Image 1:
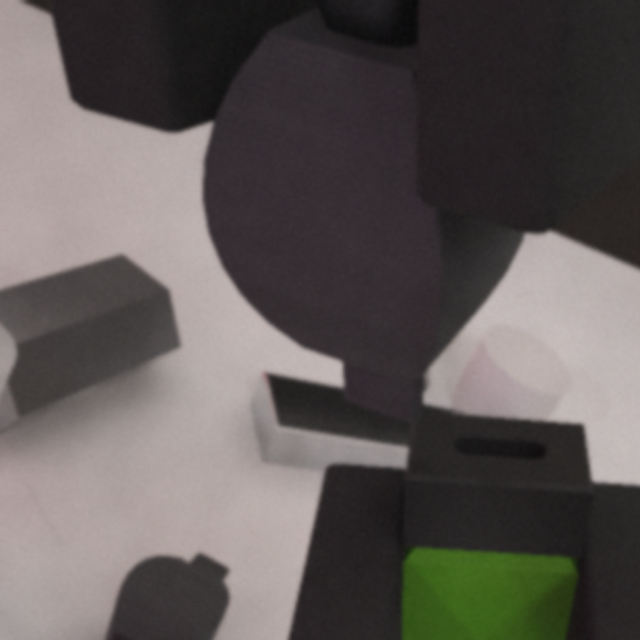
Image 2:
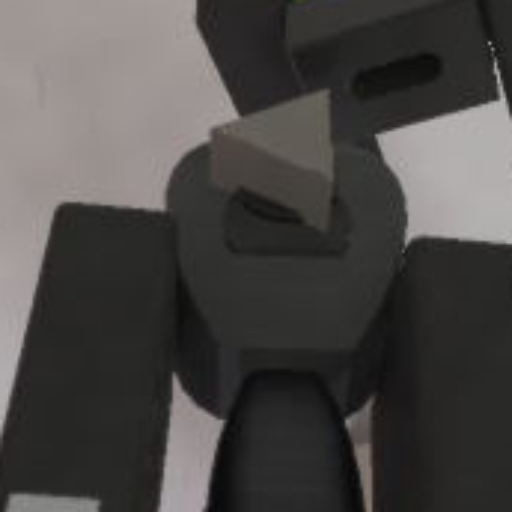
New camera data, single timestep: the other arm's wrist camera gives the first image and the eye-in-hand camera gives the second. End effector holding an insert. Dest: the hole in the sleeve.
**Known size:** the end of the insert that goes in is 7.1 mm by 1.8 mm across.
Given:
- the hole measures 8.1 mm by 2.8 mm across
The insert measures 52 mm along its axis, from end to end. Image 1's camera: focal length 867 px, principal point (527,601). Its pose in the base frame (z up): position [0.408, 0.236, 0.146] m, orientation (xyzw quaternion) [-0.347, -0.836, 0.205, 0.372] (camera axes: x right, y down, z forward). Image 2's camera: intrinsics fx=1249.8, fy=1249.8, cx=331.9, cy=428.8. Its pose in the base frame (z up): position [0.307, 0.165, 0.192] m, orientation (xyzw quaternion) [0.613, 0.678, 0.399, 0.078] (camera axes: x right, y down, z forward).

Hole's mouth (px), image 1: (500,447)
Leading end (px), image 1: (383,406)
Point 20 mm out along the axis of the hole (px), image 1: (524,211)
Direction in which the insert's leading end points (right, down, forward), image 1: [-0.11, 0.64, 0.76]
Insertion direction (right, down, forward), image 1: [-0.11, 0.72, 0.69]
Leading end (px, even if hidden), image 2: (279,127)
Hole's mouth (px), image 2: (394,77)
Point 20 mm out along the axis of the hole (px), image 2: (404,227)
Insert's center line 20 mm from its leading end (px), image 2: (282,304)
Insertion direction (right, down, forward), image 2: [0.00, -0.74, 0.67]
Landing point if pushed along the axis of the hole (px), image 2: (280,107)
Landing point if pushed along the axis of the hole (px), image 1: (383,436)

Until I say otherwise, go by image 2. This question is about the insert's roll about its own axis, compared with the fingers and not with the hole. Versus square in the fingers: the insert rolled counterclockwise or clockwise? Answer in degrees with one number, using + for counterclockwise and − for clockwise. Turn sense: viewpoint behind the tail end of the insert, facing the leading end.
2

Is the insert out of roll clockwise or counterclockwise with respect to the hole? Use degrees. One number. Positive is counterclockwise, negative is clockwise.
-23

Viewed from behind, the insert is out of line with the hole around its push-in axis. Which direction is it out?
Clockwise

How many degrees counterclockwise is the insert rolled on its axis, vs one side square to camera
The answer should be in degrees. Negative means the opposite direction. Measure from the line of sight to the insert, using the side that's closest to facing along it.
-3

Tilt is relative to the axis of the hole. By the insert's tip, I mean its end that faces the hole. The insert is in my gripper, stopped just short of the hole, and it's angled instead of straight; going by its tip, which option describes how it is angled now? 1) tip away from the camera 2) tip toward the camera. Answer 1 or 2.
2

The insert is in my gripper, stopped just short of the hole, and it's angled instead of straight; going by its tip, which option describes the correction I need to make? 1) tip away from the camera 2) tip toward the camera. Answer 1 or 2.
1

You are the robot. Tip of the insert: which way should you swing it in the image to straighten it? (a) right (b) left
a

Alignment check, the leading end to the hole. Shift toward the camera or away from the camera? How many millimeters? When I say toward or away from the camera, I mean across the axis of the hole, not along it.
2.8 mm toward

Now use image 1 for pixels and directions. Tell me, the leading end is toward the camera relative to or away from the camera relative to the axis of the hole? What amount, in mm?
0.5 mm away
